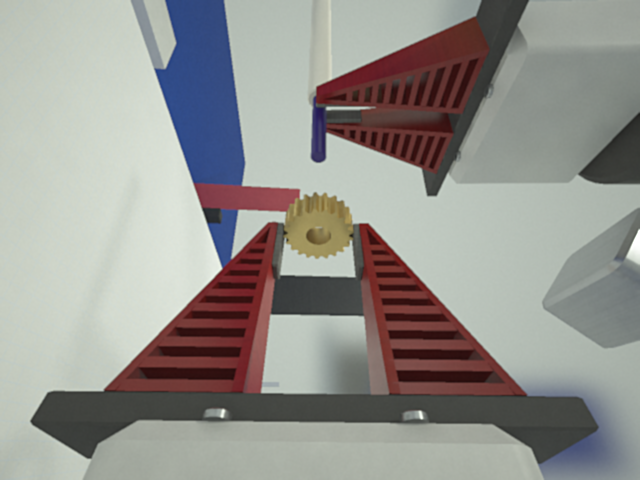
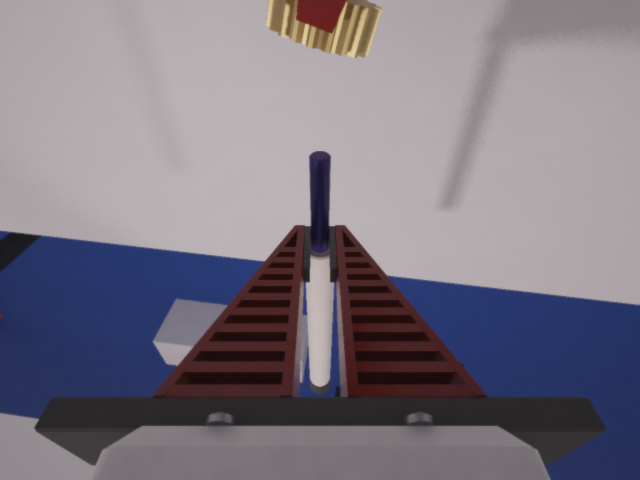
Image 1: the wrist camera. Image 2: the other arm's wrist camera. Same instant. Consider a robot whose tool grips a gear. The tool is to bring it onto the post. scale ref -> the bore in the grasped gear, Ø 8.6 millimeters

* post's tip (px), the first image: (318, 158)
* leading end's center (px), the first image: (318, 218)
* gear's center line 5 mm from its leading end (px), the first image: (318, 228)
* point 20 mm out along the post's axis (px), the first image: (317, 198)
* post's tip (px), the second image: (319, 155)
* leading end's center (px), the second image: (318, 38)
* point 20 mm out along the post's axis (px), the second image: (319, 79)
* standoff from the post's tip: 0.029 m
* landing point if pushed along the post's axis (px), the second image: (318, 155)
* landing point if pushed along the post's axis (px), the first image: (319, 159)
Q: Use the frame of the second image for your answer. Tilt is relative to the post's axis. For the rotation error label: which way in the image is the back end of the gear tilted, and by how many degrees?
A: Right, 14.4°
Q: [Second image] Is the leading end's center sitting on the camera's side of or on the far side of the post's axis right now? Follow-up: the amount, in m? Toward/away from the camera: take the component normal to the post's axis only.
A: 0.000 m
